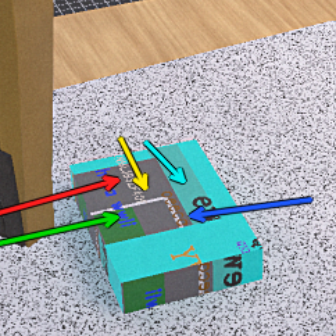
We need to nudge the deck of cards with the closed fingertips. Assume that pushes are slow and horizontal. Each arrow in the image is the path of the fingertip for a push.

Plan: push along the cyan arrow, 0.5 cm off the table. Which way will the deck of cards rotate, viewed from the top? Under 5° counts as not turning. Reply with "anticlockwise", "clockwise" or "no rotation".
clockwise
